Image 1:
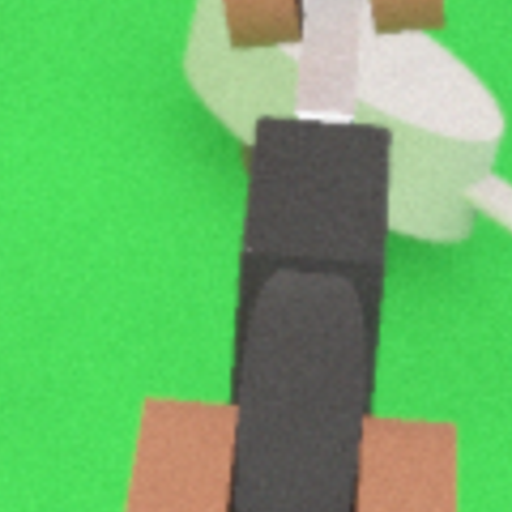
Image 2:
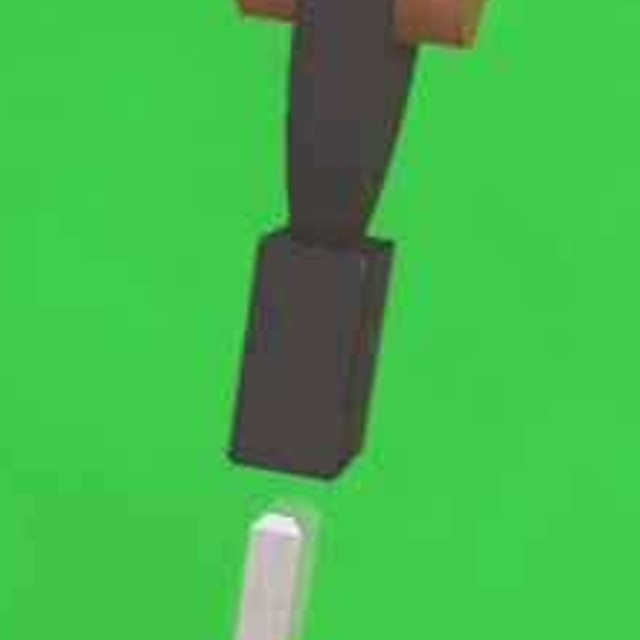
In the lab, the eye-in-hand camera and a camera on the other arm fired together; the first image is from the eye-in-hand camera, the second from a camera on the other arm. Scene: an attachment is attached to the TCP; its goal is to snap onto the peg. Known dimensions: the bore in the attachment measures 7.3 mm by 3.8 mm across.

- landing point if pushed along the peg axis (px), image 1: x=319, y=173
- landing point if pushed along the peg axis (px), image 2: x=288, y=508
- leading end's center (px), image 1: x=317, y=204
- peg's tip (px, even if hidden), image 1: x=319, y=173
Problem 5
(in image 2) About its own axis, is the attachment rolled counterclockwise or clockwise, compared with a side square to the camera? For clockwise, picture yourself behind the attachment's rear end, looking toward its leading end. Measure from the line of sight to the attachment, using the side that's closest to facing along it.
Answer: clockwise
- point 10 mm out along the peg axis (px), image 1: x=312, y=267
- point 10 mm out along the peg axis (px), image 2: x=311, y=359
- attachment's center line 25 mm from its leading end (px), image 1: x=295, y=467
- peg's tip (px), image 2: x=288, y=508
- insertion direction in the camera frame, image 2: [-0.14, 0.95, 0.27]
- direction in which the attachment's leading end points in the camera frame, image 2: [-0.14, 0.95, 0.27]
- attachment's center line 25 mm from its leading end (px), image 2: x=353, y=72
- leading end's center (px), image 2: x=296, y=458
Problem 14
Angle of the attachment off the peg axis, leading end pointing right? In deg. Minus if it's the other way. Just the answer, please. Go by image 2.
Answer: 0
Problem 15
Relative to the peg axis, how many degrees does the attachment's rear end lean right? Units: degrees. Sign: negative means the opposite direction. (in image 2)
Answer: 0
